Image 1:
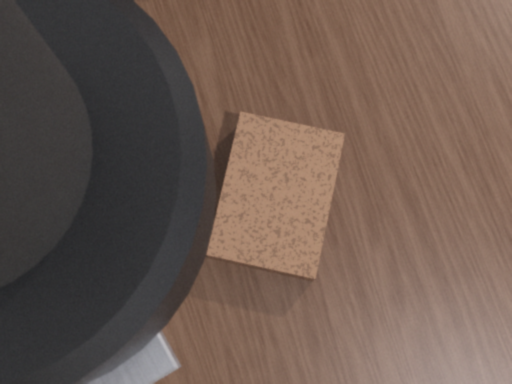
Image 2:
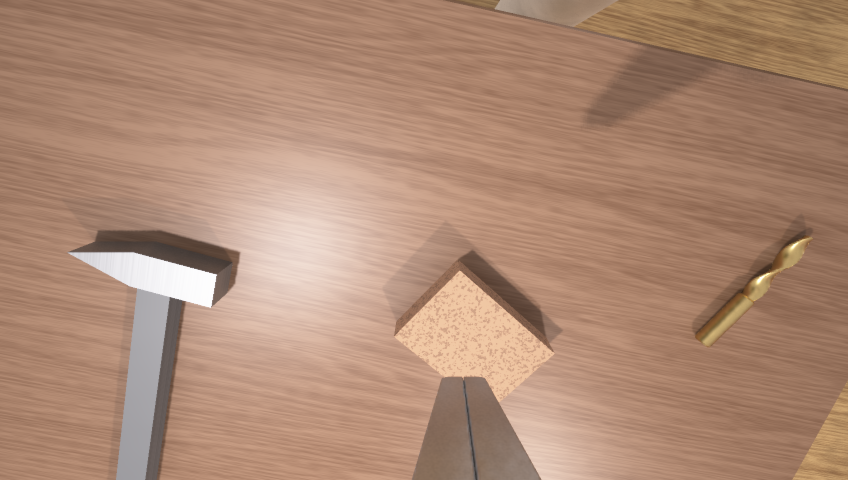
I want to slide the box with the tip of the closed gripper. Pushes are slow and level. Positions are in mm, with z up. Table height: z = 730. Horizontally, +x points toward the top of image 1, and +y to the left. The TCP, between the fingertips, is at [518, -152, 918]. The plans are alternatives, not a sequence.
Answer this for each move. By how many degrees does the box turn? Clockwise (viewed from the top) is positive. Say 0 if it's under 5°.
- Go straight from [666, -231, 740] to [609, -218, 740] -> 0
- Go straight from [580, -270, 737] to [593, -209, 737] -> -35
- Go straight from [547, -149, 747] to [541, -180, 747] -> -15
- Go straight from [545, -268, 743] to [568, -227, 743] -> 0
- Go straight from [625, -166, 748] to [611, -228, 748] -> 39
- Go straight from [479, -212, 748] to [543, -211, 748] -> 0
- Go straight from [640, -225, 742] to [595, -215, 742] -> 0
